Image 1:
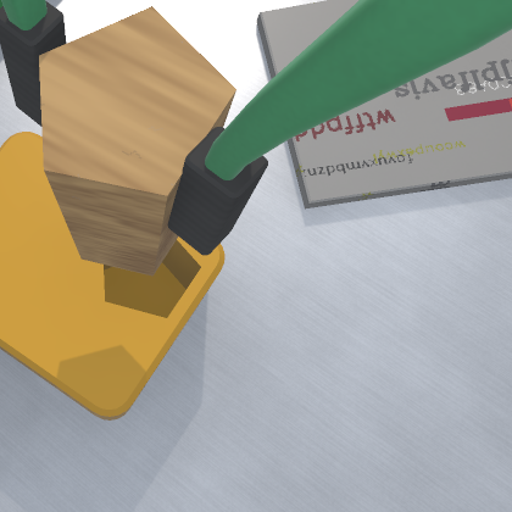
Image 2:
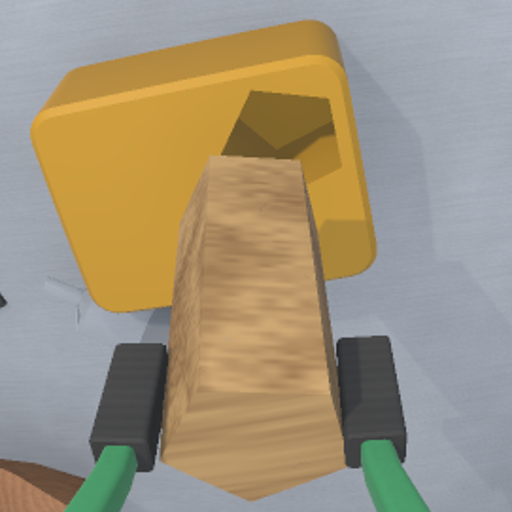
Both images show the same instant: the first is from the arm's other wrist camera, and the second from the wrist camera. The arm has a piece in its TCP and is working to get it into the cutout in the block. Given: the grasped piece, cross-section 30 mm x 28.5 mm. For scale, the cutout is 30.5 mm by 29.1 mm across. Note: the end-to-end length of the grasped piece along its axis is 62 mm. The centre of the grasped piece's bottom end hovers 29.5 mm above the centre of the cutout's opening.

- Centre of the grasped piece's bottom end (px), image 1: x=129, y=219
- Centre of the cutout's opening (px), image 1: x=147, y=269
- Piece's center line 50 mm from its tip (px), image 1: x=127, y=136
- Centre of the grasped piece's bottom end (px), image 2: x=250, y=208
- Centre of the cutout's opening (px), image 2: x=283, y=143
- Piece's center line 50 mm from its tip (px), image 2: x=256, y=387
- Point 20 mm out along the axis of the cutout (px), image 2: x=284, y=181
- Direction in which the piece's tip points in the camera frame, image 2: [-0.06, -0.50, 0.86]
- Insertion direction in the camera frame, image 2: [-0.01, -0.42, 0.91]
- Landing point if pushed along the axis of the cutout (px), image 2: x=254, y=148
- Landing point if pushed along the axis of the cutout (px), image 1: x=126, y=256
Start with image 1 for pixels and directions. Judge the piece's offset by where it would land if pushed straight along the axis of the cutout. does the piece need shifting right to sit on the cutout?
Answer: yes
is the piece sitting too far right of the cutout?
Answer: no
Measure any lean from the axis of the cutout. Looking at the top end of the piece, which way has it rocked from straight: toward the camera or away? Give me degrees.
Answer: Toward the camera, 6°
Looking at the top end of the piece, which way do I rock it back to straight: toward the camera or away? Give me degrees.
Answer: Away from the camera, 6°
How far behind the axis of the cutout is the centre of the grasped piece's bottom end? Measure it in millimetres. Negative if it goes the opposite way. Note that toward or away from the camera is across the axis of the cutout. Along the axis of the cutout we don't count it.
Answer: 3.3
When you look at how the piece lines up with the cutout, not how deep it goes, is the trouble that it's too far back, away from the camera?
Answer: Yes
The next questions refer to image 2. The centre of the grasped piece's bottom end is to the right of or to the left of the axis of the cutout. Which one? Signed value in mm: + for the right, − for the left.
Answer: -7.3
